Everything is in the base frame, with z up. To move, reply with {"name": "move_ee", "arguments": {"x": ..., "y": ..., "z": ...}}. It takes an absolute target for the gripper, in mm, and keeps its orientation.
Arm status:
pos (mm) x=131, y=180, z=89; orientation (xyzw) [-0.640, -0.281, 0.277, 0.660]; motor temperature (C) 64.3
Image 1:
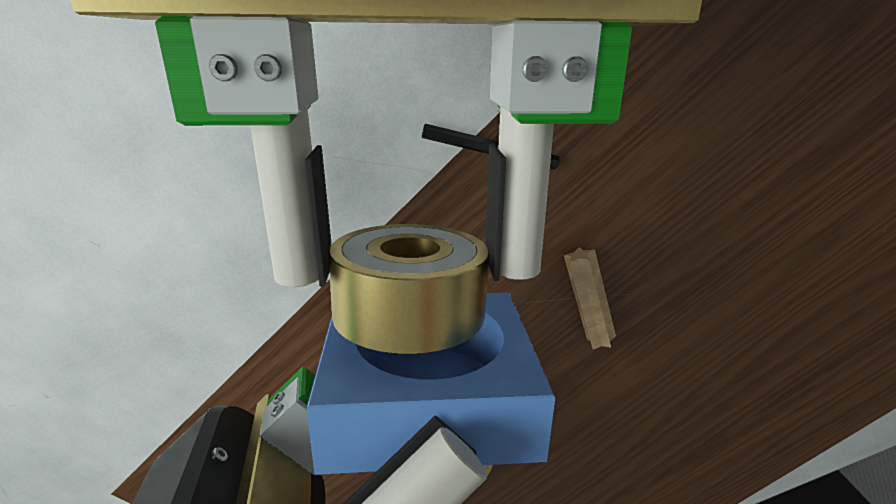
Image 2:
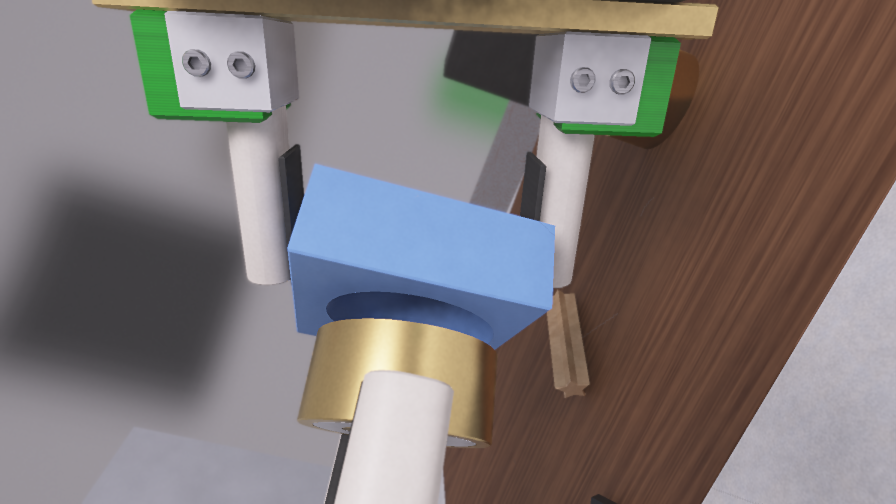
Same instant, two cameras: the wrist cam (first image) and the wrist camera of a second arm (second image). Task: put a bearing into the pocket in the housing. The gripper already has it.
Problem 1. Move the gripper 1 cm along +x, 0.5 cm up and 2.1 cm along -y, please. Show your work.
Now at x=131, y=180, z=89
Move by x=10, y=-21, z=5
x: 131 + 10 = 141
y: 180 - 21 = 159
z: 89 + 5 = 94
Answer: {"name": "move_ee", "arguments": {"x": 141, "y": 159, "z": 94}}
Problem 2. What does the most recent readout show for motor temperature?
64.3 C
